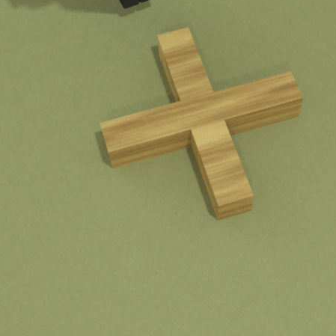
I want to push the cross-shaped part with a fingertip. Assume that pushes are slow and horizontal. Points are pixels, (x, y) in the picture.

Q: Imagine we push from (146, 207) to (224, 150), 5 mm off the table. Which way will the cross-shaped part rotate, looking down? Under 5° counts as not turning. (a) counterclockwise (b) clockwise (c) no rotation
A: a
